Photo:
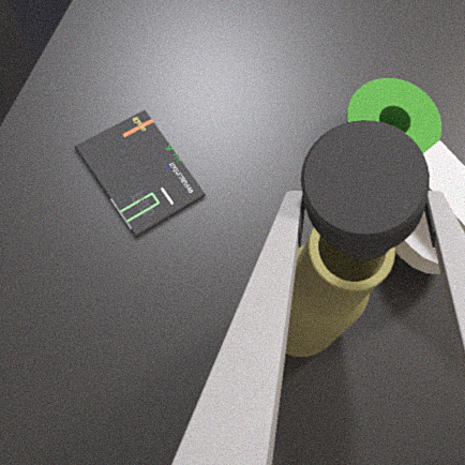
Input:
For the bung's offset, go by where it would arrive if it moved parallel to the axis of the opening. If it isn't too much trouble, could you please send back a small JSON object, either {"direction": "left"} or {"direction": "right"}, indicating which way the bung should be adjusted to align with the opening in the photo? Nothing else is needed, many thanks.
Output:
{"direction": "right"}
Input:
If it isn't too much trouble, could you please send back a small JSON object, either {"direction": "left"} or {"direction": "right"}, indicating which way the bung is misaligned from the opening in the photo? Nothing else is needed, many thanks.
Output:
{"direction": "left"}
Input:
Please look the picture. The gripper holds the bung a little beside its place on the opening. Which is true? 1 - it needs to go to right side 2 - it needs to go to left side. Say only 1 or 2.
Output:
1
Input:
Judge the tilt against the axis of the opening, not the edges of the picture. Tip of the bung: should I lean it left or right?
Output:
Left.
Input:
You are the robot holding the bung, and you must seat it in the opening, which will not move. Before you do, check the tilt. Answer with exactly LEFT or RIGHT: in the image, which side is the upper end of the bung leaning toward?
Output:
LEFT
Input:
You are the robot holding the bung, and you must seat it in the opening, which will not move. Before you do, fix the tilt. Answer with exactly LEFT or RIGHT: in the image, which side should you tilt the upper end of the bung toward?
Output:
RIGHT
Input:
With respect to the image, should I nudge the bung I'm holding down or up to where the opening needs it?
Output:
up
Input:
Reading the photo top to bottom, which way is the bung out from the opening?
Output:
Toward the bottom
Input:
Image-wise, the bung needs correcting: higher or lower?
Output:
Higher
